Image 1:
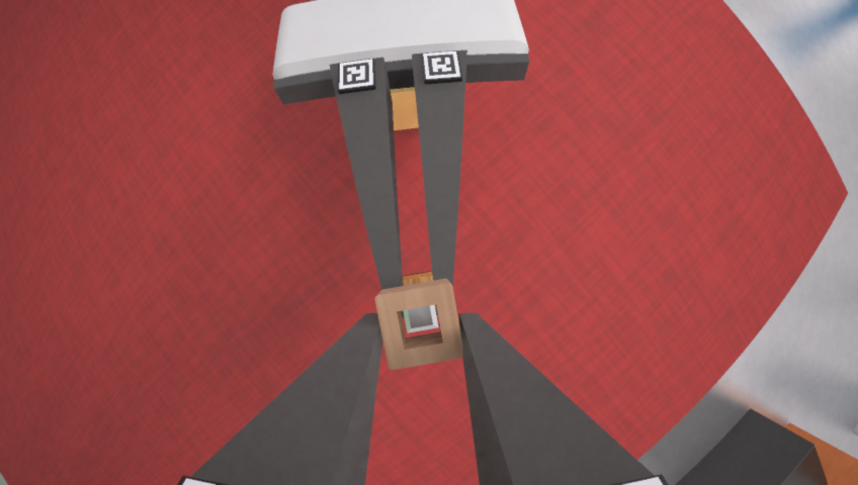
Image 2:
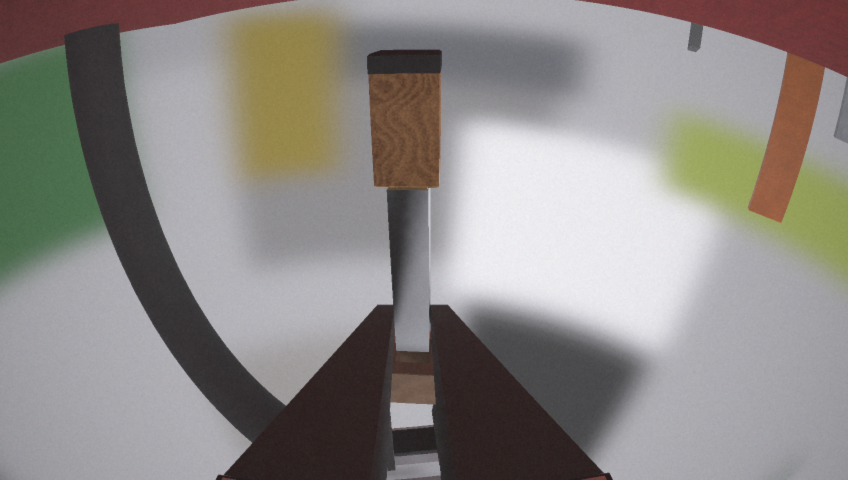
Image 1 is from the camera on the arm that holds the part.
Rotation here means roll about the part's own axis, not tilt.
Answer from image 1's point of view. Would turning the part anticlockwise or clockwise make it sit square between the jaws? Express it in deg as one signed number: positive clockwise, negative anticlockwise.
10
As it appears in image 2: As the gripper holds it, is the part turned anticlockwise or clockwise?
clockwise
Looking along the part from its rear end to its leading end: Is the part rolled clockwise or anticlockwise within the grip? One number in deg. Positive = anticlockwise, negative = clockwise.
10
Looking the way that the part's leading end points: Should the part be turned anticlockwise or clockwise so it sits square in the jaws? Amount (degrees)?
clockwise, 10°
